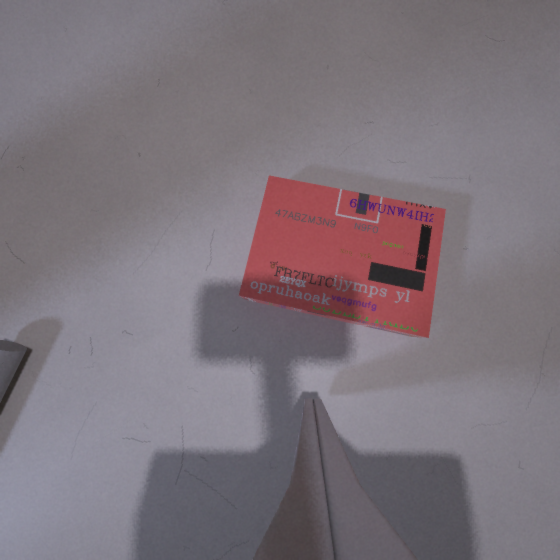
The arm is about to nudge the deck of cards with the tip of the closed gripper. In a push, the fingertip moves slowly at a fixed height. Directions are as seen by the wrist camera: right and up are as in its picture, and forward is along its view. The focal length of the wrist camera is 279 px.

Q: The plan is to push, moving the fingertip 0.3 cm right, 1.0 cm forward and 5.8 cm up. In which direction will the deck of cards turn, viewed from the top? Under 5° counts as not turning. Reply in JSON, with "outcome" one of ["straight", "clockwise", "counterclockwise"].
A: {"outcome": "clockwise"}
